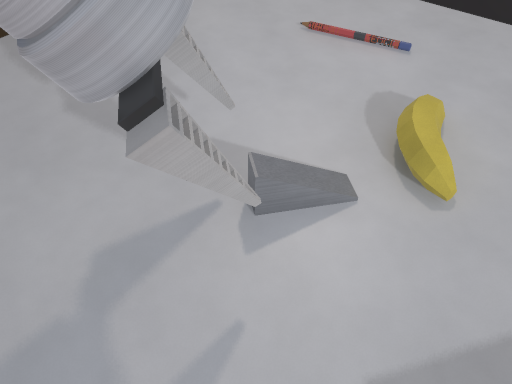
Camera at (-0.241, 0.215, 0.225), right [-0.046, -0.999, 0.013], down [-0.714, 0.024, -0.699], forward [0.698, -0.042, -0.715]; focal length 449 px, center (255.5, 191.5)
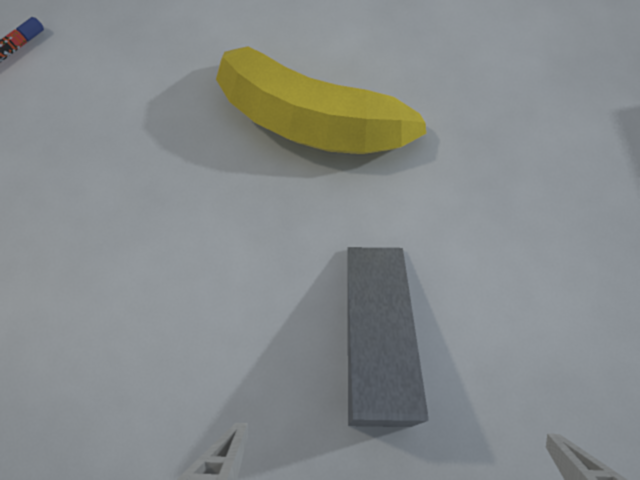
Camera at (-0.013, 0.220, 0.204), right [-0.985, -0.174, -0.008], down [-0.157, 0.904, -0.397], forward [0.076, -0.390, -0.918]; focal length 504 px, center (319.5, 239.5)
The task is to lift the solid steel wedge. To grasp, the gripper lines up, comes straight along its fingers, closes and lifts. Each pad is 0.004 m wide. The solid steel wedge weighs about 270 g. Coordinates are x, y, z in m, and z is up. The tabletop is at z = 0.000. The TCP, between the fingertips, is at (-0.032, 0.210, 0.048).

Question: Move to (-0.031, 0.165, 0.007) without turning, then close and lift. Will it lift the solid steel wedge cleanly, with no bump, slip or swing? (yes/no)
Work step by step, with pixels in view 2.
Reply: Open fingertips: (283, 315) and (499, 322)
Their height above the table: 0.007 m
Way in: clear.
The fingers overlap it by 0.023 m from their tips.
Width at the pads: 0.024 m
Once gripped, the pads press on it head-on.
Weight: about 270 g
Center of mass: (380, 351)
The pads can hold that.
Answer: yes
